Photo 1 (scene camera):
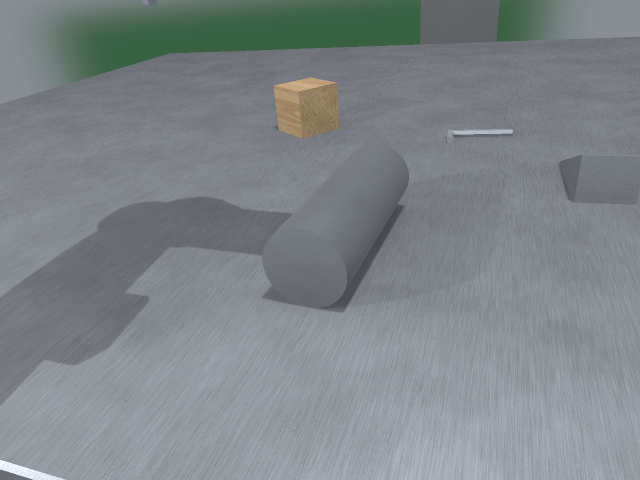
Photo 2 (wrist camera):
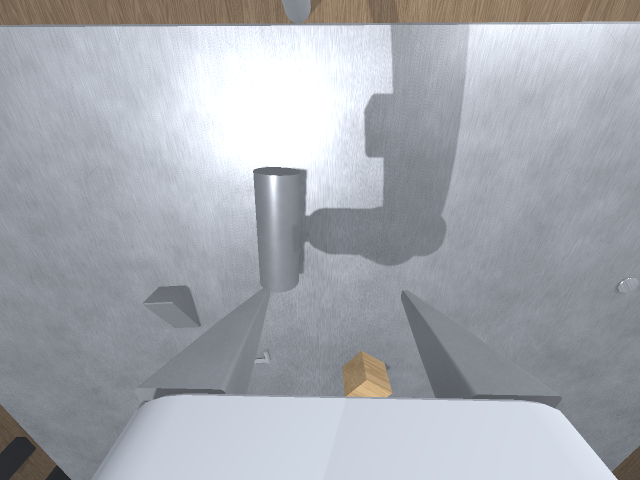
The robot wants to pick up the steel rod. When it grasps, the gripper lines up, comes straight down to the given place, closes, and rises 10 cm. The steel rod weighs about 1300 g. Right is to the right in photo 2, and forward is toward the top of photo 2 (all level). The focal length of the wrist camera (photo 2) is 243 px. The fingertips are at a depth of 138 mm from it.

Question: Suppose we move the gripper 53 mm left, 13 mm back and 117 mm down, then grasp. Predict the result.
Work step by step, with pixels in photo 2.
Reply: Open fingertips: (242, 230) and (314, 231)
Their height above the table: 13 mm
Way in: clear.
The fingers overlap it by 29 mm from their tips.
Width at the pads: 42 mm
Once gripped, the pads press on it head-on.
Weight: about 1300 g
Center of mass: (278, 231), 3 mm horizontally from the middle of where it's gripped
The pads can hold that.
Answer: It's held firmly, and lifts cleanly.

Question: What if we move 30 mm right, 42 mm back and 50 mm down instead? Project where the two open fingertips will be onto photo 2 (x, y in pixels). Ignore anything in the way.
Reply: (321, 294) and (412, 296)

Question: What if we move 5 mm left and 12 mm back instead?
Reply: (262, 307) and (389, 309)

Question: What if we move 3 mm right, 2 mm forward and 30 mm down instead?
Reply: (282, 261) and (392, 263)

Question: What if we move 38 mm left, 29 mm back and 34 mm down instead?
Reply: (230, 294) and (330, 296)

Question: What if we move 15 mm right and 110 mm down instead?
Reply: (306, 221) and (383, 223)

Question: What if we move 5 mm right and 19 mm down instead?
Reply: (283, 272) and (400, 274)

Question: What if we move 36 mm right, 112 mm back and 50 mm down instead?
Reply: (327, 353) and (406, 355)

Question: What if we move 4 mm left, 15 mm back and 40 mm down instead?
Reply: (276, 274) and (377, 276)
